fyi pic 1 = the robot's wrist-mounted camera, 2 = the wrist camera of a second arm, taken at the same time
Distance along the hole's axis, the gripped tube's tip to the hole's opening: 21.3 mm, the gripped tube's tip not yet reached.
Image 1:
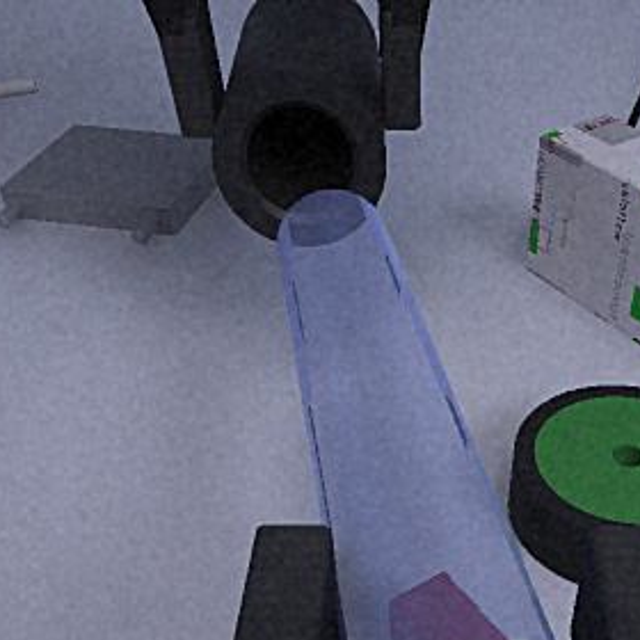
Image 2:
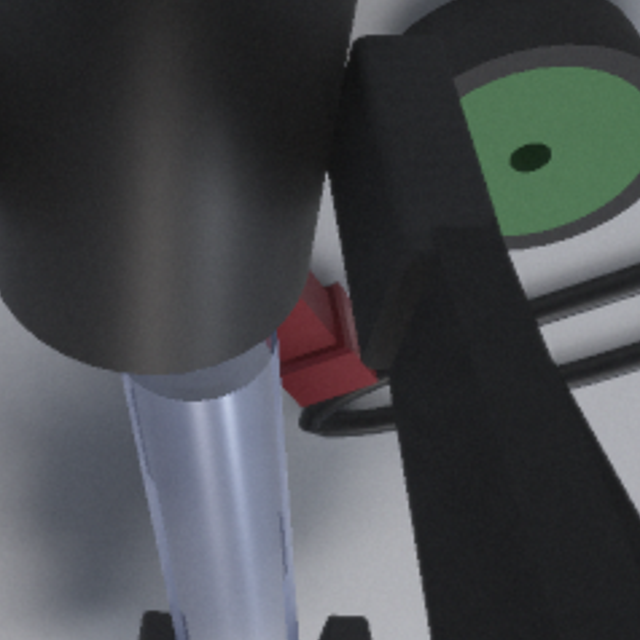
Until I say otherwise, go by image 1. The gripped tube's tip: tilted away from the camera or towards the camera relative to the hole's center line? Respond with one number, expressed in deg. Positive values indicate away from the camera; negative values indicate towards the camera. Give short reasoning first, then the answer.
Tip at (332, 243)
50 mm back along its center line: (375, 396)
If it were straight, that would be at (327, 427)
The difference has a component of 31.1 px towards the camera
At about 6.03 px/mm, that's 31.1 / 6.03 = 5.2 mm
Its rear end leans asin(5.2 / 50) = 6° that way, so its tip points away from the camera
Final answer: 6
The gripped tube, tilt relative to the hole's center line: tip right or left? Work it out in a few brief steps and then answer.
Tip at (332, 243)
50 mm back along its center line: (375, 396)
If it were straight, that would be at (327, 427)
The difference has a component of 45.3 px right
At about 7.57 px/mm, that's 45.3 / 7.57 = 6.0 mm
Its rear end leans asin(6.0 / 50) = 7° that way, so its tip points left
Final answer: Left
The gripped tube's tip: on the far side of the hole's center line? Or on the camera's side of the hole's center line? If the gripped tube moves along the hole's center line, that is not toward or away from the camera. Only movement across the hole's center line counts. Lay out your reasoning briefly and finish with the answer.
Image 1: tip at (332, 243), hole at (300, 165)
Image 2: tip at (194, 328), hole at (148, 237)
Let g be the gap along the axis, d the offset away from image 1's camera, and s the offset to the right in image 1
s ≈ 6.6 mm
In image 1 it looks 11.5 mm out along the axis: 0.4 g + 0.92 d - 0.04 s = 11.5
In image 2 it looks 10.5 mm out along the axis: 0.66 g - 0.73 d - 0.15 s = 10.5
Solving: g = 21.3 mm, d = 3.5 mm
Final answer: Far side
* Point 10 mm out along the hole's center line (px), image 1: (297, 189)
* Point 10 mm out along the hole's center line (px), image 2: (147, 299)
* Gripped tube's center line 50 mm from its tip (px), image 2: (226, 558)
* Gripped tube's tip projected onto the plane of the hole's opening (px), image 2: (204, 203)
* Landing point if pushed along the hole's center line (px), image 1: (334, 188)
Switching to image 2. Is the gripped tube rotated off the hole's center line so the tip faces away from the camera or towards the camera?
Away
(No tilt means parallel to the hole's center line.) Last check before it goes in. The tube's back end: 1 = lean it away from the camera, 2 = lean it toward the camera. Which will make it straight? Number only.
1
